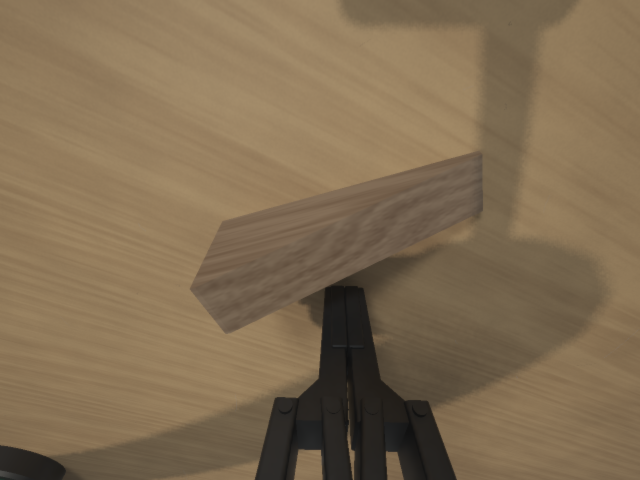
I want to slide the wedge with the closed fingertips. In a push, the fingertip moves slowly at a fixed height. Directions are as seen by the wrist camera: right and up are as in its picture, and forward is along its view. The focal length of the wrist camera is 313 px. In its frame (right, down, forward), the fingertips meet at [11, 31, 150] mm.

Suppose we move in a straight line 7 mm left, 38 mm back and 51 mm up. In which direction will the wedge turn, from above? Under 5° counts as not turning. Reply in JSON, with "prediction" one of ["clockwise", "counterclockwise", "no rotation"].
{"prediction": "counterclockwise"}
